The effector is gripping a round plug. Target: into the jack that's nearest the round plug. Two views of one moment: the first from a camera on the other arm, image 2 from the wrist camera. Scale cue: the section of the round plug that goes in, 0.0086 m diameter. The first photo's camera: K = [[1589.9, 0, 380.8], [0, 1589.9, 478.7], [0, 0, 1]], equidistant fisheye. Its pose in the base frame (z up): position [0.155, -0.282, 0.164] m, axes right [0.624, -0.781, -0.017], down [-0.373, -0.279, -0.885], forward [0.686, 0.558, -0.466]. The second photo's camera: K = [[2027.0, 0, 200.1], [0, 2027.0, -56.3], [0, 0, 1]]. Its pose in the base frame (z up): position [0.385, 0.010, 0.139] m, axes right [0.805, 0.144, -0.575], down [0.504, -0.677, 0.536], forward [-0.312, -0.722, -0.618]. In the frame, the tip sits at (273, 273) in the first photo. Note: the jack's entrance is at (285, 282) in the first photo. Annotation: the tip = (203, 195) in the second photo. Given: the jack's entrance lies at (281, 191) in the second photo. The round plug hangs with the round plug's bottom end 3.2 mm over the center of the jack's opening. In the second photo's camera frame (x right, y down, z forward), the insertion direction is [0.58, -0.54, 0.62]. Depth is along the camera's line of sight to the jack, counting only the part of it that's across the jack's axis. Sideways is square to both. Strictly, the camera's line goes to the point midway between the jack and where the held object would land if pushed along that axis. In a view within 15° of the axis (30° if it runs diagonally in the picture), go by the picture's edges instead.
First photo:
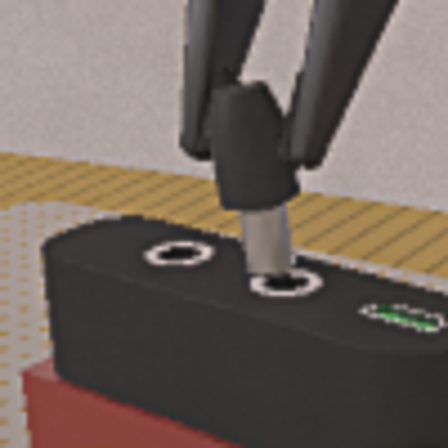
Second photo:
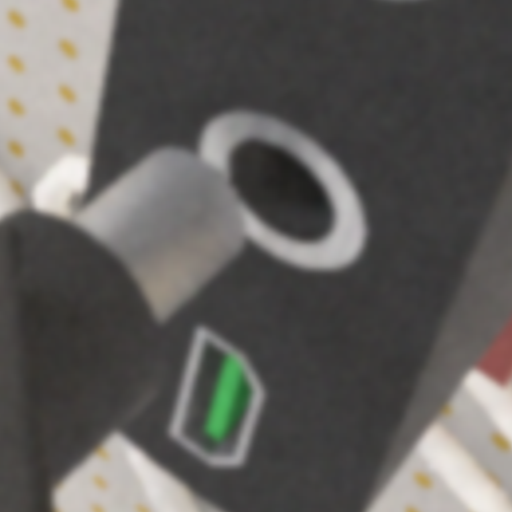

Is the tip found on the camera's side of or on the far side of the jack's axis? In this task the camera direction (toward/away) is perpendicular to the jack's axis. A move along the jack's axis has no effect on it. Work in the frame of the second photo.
far side

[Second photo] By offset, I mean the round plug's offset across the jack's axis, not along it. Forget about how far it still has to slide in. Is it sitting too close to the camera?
No

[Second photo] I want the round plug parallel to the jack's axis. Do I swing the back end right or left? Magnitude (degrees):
right, 4°

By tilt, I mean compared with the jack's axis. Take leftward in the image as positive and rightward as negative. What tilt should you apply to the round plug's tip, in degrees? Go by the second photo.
4°

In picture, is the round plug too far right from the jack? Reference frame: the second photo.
No

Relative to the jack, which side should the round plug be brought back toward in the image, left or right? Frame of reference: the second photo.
Right

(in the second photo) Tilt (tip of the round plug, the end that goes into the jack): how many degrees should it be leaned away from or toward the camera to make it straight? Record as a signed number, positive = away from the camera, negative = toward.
-7°

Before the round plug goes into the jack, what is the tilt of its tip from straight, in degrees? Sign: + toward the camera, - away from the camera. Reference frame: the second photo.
-7°
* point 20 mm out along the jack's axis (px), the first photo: (281, 178)
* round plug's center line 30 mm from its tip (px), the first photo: (244, 111)
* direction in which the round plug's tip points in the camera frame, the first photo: [0.15, 0.90, 0.42]
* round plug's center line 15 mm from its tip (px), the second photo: (60, 320)
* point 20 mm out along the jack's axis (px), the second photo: (98, 394)
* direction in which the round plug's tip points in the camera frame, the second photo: [0.58, -0.42, 0.69]
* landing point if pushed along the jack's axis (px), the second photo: (231, 166)
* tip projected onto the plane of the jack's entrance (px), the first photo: (274, 290)
